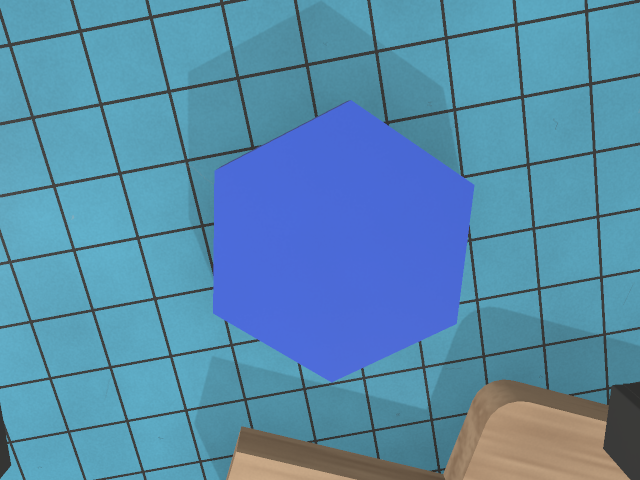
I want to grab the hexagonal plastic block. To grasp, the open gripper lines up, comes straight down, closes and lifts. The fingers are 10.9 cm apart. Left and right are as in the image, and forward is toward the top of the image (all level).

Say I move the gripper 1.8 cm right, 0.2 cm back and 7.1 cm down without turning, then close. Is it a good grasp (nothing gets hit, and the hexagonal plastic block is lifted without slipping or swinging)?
Yes

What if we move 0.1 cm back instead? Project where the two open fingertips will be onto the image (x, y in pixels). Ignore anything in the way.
(7, 435) and (605, 419)

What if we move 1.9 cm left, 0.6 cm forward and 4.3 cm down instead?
(20, 313) and (444, 304)
